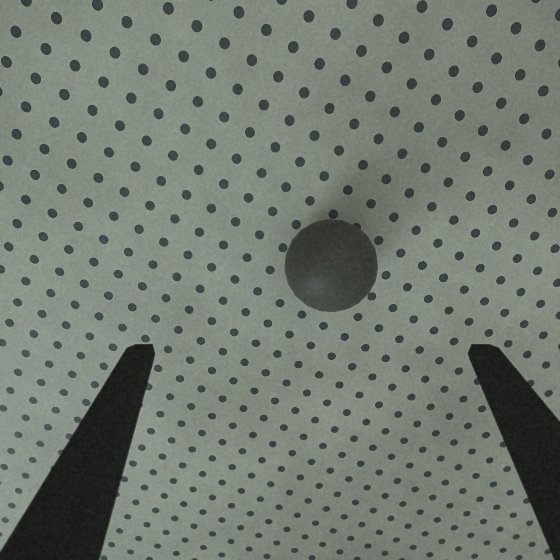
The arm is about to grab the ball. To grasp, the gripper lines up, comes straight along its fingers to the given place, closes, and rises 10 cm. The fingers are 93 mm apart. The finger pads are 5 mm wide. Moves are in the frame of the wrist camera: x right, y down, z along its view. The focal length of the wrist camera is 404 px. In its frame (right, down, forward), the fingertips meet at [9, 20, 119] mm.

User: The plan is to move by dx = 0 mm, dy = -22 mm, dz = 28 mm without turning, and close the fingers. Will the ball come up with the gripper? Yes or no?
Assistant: Yes

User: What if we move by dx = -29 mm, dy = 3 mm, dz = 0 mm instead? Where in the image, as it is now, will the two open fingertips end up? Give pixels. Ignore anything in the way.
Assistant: [56, 360] and [372, 359]
